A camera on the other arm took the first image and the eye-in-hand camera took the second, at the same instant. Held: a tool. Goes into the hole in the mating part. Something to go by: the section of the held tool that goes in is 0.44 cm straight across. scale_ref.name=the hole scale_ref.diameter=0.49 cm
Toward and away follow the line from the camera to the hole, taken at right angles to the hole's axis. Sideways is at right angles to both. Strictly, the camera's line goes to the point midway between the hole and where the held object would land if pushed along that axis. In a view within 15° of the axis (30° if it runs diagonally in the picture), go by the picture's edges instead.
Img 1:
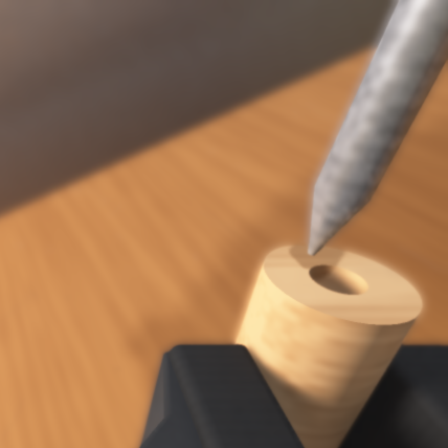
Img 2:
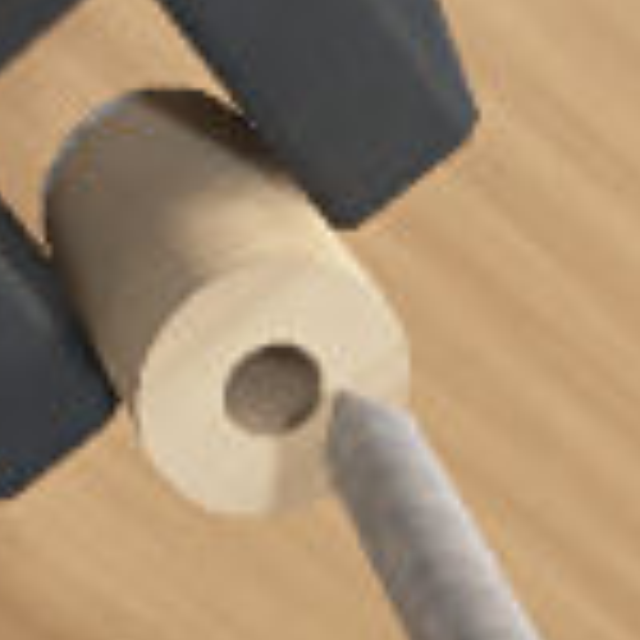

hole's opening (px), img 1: [337, 279]
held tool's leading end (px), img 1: [311, 253]
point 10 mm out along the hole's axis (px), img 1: [382, 183]
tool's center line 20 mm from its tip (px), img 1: [425, 25]
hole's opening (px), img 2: [273, 391]
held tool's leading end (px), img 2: [343, 394]
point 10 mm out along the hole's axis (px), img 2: [325, 474]
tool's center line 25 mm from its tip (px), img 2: [468, 633]
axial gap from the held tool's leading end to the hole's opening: 2 mm
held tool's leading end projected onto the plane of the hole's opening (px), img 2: [332, 378]
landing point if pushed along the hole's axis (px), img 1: [304, 271]

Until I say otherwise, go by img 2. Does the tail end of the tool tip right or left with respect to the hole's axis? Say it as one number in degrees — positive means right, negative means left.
-3

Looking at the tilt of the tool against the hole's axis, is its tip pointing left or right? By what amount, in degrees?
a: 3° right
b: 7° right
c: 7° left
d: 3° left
a

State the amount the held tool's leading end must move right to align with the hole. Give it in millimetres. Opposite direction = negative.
-3

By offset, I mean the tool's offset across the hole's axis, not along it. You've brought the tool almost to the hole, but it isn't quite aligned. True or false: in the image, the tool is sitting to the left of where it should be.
False

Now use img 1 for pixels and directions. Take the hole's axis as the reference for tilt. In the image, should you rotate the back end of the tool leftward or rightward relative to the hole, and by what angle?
Leftward, 3°

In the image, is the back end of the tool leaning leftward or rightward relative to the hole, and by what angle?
Rightward, 3°
